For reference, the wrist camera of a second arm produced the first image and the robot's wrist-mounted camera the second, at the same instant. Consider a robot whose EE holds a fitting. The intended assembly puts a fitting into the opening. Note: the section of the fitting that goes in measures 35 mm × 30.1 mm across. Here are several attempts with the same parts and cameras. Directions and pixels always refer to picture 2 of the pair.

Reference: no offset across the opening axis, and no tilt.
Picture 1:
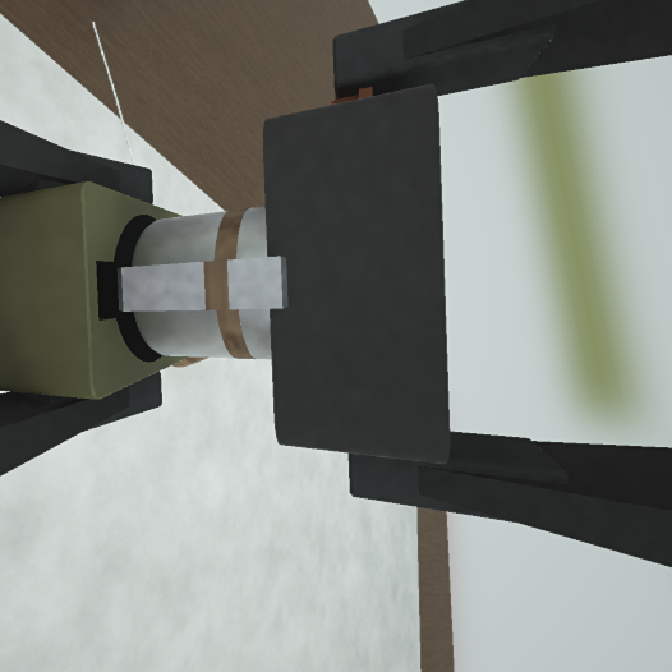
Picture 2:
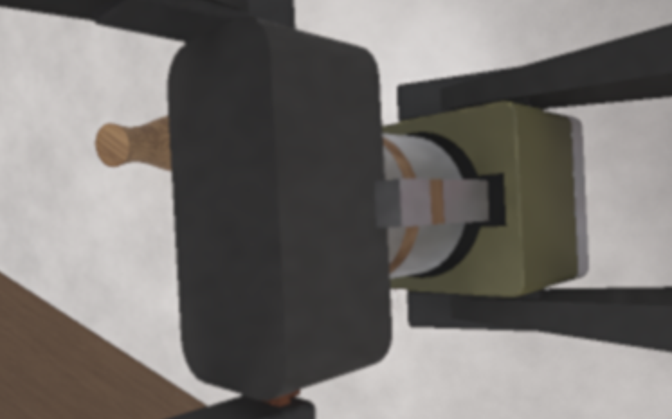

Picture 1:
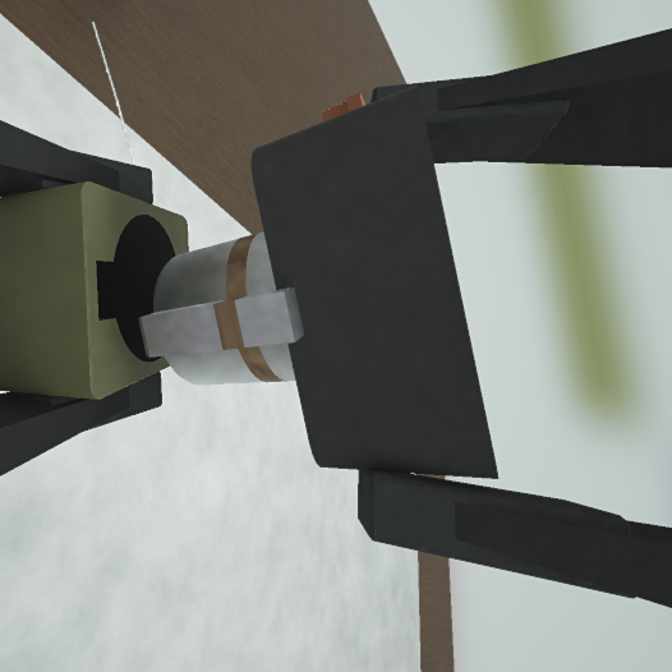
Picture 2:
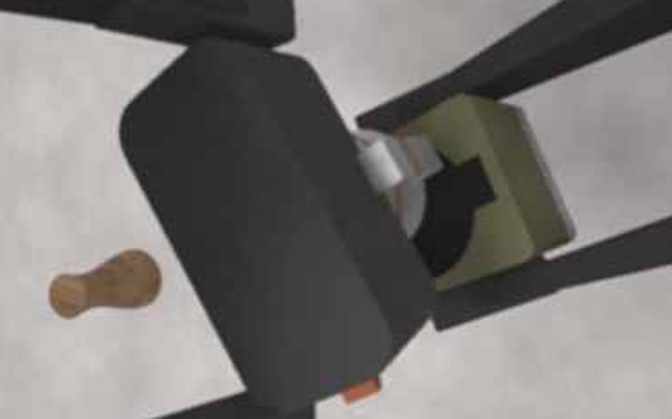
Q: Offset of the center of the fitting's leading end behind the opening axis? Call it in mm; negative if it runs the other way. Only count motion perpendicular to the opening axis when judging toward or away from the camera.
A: 7

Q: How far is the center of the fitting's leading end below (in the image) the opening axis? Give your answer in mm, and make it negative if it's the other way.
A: -6

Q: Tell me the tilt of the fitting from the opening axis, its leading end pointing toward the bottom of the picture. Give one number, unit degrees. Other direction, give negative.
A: -5

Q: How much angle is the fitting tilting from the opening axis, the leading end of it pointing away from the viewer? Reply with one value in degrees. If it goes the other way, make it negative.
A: 11
